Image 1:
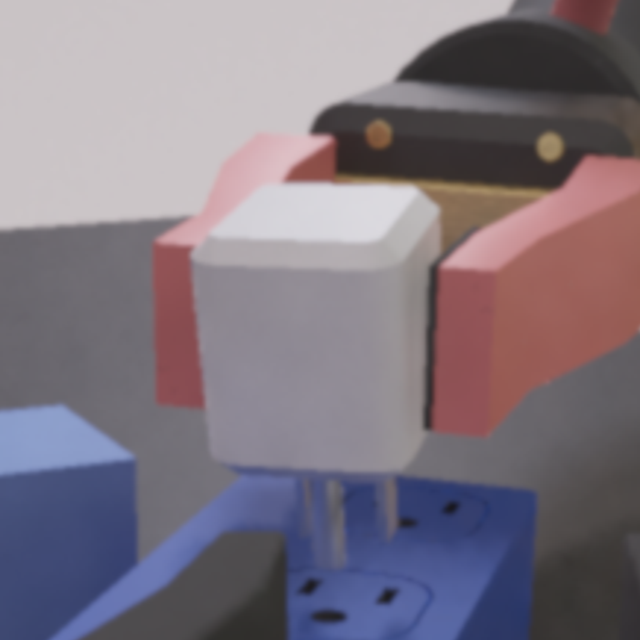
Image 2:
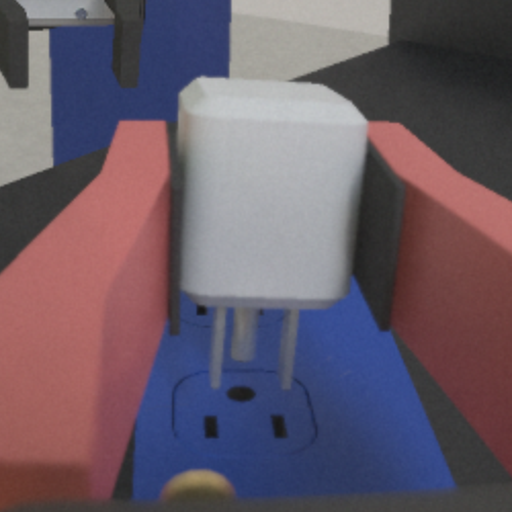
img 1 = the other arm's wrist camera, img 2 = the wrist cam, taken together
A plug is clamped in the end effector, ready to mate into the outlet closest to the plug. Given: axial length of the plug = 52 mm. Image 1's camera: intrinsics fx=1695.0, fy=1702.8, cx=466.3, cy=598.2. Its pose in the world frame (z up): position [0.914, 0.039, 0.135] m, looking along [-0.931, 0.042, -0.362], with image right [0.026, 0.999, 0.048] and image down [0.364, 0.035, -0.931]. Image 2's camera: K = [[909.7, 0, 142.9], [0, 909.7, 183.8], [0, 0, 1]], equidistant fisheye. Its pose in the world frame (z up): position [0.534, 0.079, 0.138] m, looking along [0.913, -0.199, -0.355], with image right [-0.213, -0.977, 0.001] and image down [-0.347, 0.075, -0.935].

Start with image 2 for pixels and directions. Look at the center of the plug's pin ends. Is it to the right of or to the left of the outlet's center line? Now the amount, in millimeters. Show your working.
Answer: Bottom at (245, 371), outlet at (243, 410)
Gap along the axis ≈ 8.9 mm
Pushed straight in, it lands at (243, 410)
Its miss has a component of 0.0 px to the right
Scale that way ≈ 5.25 px/mm
Offset = 0.0 / 5.25 = 0.0 mm
Answer: 0.0 mm

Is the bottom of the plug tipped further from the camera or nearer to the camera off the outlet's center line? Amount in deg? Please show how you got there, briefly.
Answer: If it were straight, the plug would be seen about 58° from end-on
It's seen about 66° from end-on
Its top leans 66 - 58 = 8° further from the camera, so its bottom points nearer to the camera
Answer: 8° nearer

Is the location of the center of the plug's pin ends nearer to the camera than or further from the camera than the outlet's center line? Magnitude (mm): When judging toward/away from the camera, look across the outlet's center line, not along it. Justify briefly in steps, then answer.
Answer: Image 2: bottom at (245, 371), outlet at (243, 410)
Image 1: bottom at (340, 548), outlet at (339, 602)
Let g be the gap along the axis, d the offset away from image 2's camera, and s the offset to the right in image 2
s ≈ 0.0 mm
In image 2 it looks 7.4 mm out along the axis: 0.82 g + 0.57 d = 7.4
In image 1 it looks 8.3 mm out along the axis: 0.93 g - 0.34 d + 0.14 s = 8.3
Solving: g = 9.0 mm, d = 0.1 mm
Answer: 0.1 mm further
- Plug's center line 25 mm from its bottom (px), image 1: (330, 395)
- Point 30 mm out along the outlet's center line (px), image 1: (343, 414)
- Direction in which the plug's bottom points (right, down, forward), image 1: [0.02, 0.88, 0.48]
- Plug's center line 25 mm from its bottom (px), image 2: (257, 242)
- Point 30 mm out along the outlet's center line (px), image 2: (251, 269)
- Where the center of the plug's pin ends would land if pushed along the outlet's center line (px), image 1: (339, 603)

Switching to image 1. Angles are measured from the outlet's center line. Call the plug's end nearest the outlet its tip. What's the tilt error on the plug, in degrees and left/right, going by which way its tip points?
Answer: 5° right

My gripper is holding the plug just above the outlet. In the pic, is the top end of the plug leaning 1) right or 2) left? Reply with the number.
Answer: 2
